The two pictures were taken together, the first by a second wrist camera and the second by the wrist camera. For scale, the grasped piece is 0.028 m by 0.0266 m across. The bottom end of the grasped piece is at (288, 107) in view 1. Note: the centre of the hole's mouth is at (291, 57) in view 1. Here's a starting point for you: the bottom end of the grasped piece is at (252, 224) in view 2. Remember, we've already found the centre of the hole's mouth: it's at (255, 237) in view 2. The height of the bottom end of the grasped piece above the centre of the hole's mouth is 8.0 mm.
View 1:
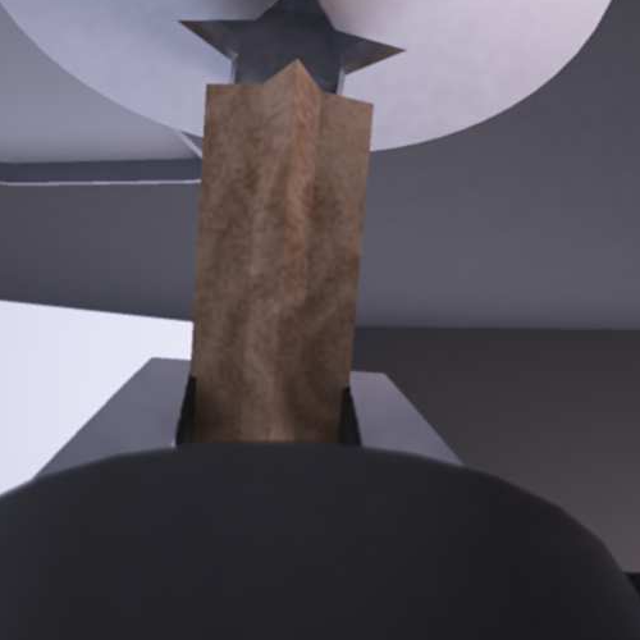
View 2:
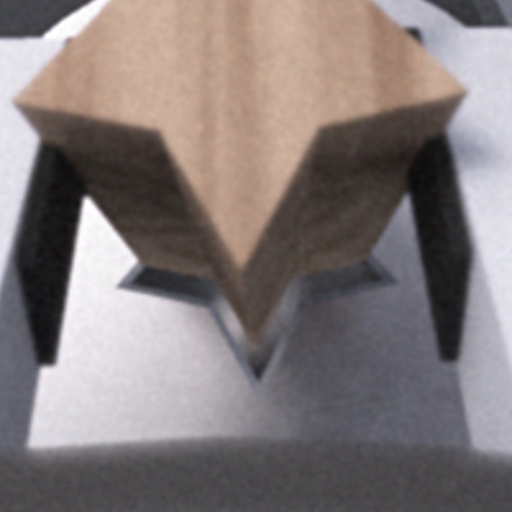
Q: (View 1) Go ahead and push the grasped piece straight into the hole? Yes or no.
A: Yes. It's lined up and straight, so slide it straight in.
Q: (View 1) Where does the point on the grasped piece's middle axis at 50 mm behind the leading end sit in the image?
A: (268, 392)
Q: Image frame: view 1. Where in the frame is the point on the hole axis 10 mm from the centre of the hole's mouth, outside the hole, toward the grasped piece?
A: (286, 118)
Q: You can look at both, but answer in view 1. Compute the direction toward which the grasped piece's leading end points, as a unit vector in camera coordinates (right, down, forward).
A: [0.07, -0.99, -0.10]
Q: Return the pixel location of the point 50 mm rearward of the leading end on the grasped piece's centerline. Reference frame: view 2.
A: (244, 115)
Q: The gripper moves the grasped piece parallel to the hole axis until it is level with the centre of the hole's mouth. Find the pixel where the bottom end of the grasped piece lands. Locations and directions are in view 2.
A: (253, 235)
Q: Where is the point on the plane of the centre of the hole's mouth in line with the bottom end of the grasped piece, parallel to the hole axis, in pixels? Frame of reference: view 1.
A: (292, 58)
